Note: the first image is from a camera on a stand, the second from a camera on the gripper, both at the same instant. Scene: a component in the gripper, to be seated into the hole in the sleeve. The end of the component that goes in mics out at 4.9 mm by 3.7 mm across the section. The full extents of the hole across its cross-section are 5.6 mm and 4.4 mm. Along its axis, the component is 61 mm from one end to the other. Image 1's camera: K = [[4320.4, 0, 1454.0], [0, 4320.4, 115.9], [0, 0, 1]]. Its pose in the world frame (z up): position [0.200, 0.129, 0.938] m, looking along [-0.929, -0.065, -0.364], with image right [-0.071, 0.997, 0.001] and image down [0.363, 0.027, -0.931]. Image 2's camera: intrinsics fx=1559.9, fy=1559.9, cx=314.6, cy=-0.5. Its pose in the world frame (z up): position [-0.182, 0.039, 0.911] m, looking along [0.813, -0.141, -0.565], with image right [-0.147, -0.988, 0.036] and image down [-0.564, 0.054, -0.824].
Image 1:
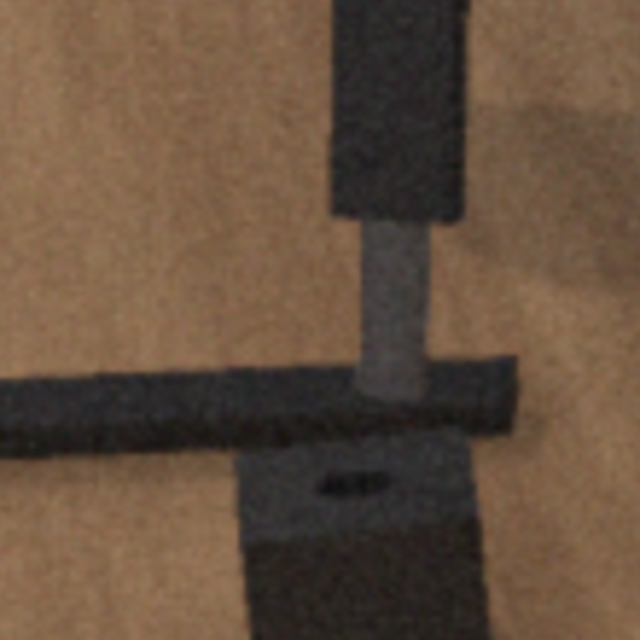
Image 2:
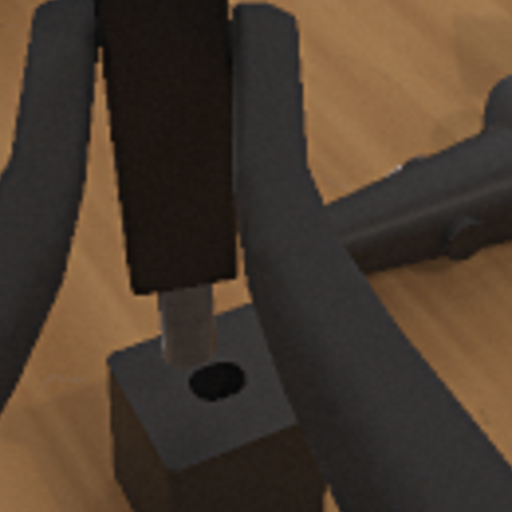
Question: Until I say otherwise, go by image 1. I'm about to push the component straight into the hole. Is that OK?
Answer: Not yet. Swing the component's upper end 6° to the left and 10° toward the viewer, pivoting on its lower end. Twist it 16° anticlockwise, as seen from its upper end. Move the component 3.3 mm to the left and 1.0 mm toward the viewer. Then slide it straight in.

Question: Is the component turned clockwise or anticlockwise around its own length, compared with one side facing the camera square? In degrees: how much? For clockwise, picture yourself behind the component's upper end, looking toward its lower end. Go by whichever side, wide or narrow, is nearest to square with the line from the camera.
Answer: Hard to tell from this view: probably between 37° clockwise and 2° anticlockwise. A closer look or another angle would help.

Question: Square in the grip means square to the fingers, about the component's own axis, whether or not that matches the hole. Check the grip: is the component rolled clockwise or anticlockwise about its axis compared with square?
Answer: anticlockwise
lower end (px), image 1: [393, 391]
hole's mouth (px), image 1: [355, 484]
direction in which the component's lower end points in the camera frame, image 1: [-0.07, 0.98, 0.18]
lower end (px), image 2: [189, 350]
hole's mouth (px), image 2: [217, 381]
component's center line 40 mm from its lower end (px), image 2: [166, 60]
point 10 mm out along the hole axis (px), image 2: [218, 306]
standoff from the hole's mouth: 6.7 mm
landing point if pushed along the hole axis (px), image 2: [190, 400]
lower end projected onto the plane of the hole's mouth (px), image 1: [400, 473]

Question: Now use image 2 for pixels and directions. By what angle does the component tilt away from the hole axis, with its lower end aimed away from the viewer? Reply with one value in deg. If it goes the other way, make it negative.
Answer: 12

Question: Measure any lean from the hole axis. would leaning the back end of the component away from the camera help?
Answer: yes

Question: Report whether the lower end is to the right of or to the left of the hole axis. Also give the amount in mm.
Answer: left, 2.6 mm

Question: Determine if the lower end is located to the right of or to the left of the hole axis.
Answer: left
